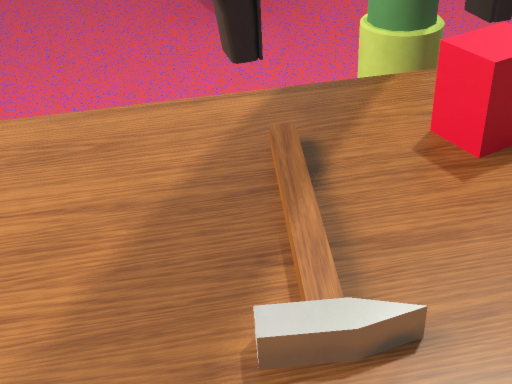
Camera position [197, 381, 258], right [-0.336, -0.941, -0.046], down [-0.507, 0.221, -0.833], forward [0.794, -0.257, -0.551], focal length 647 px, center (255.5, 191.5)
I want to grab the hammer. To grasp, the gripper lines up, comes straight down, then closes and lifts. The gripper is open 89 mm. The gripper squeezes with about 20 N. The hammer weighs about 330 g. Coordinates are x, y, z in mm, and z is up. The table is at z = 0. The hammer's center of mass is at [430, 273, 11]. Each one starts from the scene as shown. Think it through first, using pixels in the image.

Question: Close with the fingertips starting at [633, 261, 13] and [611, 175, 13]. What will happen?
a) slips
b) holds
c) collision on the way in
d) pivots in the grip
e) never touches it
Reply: Open fingertips: [227, 137] and [338, 128]
Their height above the table: 13 mm
Way in: clear.
The fingers overlap it by 4 mm from their tips.
Width at the pads: 20 mm
Once gripped, the pads press on it head-on.
Weight: about 330 g
Center of mass: [320, 310], 200 mm horizontally from the middle of where it's gripped
That's more twist than the pads can resist.
Answer: d

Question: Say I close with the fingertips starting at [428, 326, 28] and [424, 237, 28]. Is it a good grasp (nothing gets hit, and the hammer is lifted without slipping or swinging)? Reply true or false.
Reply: Open fingertips: [225, 317] and [387, 277]
Their height above the table: 28 mm
Way in: clear.
Between the pads: nothing. They close 5 mm short of it.
Answer: false
